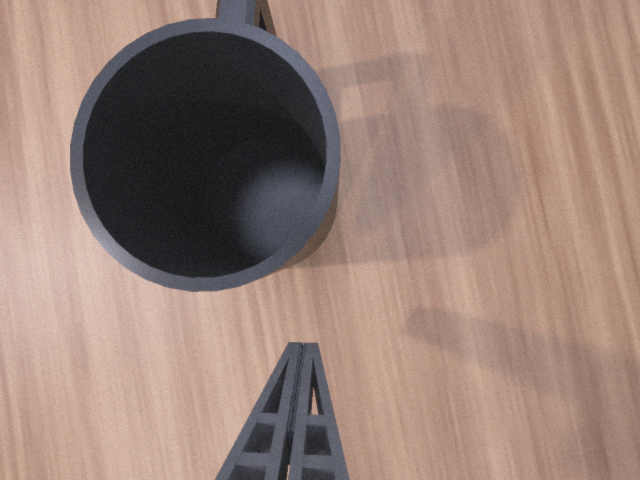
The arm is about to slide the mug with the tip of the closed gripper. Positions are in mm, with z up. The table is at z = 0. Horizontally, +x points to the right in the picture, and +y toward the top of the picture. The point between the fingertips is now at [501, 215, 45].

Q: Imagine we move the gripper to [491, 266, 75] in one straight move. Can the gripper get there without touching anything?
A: No.
